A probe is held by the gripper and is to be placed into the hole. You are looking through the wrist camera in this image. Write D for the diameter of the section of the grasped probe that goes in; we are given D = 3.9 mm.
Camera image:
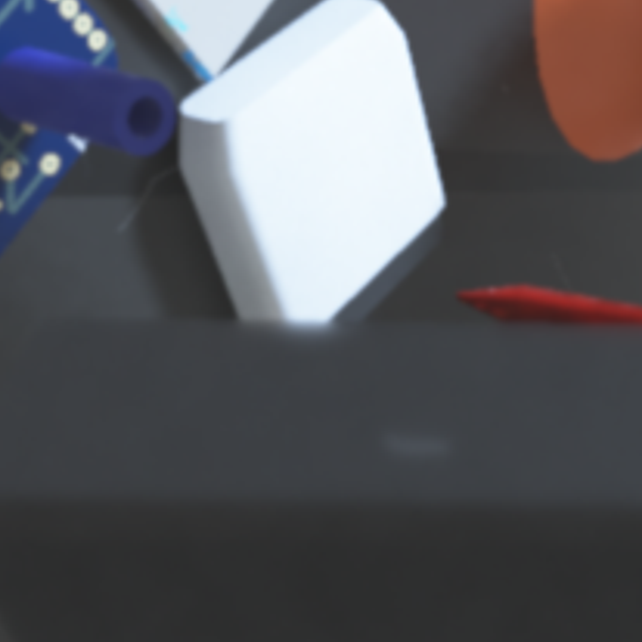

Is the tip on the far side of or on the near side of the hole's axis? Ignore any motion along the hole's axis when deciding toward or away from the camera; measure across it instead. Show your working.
Tip at (457, 296), hole at (145, 117)
Gap along the axis ≈ 39.6 mm
Pushed straight in, it lands at (104, 193)
Its miss has a component of 17.5 px to the near side
Scale that way ≈ 8.29 px/mm
Offset = 17.5 / 8.29 = 2.1 mm
=> near side
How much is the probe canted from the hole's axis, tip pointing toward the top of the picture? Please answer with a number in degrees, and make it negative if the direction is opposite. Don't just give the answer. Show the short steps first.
Tip at (457, 296)
10 mm back along its center line: (564, 315)
If it were straight, that would be at (557, 324)
The difference has a component of 10.4 px toward the top of the picture
At about 11.64 px/mm, that's 10.4 / 11.64 = 0.9 mm
Its back end leans asin(0.9 / 10) = 5° that way, so its tip points toward the bottom of the picture
=> -5
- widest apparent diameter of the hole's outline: 43 px
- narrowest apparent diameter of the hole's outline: 34 px
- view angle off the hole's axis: 46°
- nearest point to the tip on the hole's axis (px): (495, 211)
